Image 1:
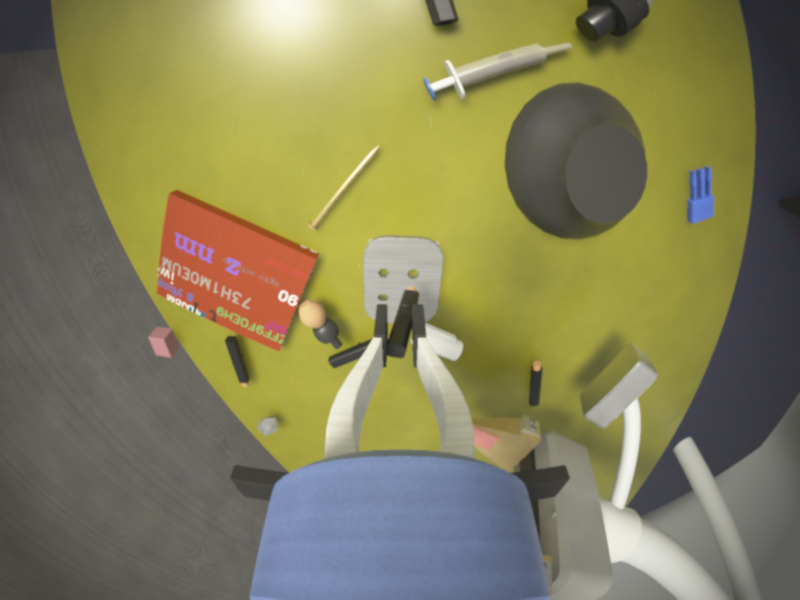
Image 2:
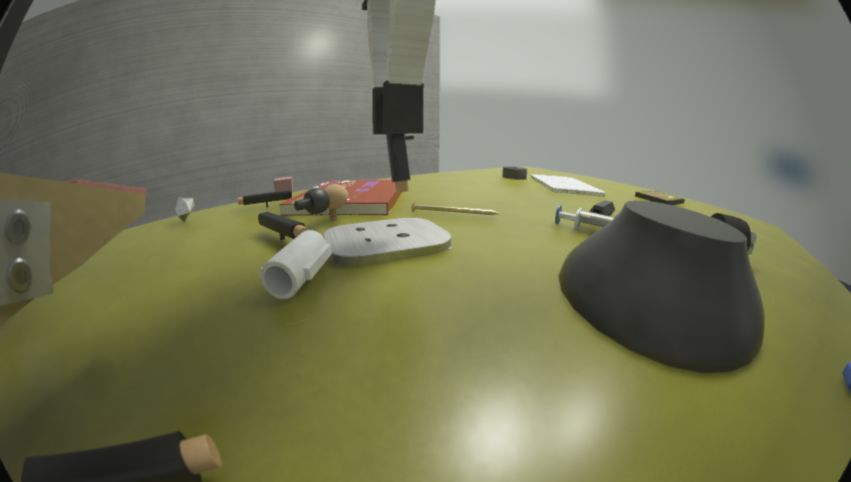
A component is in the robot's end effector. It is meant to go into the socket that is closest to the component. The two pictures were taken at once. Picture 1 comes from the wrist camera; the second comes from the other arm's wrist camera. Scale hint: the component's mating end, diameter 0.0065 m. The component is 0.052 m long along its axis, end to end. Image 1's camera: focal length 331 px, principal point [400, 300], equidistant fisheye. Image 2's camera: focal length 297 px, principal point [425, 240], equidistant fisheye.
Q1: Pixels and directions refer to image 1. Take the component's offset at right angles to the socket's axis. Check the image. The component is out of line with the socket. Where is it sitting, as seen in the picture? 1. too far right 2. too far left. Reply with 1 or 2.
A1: 2

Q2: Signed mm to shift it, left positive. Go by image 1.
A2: -1 mm

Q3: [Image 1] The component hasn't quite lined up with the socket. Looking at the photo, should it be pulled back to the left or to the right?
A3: It should be pulled back to the right.

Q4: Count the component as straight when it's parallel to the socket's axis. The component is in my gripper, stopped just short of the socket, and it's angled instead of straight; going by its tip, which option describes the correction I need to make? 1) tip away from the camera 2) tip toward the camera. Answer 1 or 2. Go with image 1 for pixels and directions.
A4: 1

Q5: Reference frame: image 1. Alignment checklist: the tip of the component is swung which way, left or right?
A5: right

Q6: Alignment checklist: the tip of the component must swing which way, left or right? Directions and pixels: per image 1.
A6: left

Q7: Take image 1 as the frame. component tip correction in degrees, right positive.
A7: -11
